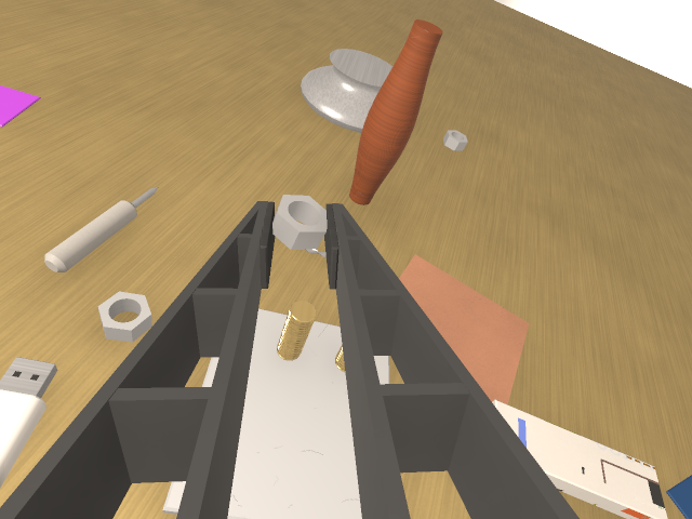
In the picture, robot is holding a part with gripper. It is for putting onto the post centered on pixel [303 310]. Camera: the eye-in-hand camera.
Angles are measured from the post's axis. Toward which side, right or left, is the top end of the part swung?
right

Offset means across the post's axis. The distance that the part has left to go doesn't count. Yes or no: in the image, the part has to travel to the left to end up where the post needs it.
No

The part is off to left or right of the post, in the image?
Left

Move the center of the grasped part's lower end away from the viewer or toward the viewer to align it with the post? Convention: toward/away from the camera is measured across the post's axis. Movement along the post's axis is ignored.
toward

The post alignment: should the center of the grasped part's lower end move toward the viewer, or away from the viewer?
toward

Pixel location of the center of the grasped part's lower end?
(295, 231)

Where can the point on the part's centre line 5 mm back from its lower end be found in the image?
(300, 220)

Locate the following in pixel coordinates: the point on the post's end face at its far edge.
(306, 300)

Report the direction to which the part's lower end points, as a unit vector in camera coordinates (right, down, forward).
[-0.40, 0.64, 0.66]

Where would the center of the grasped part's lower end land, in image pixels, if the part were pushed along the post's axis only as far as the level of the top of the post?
(281, 281)

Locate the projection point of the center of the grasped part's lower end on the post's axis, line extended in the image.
(321, 261)

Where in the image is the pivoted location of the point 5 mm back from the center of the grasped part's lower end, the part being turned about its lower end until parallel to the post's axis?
(298, 220)
